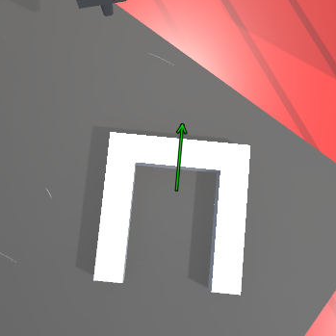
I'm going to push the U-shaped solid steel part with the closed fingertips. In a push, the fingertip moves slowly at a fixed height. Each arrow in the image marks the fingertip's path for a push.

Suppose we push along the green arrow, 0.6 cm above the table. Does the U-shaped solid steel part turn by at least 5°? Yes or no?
No
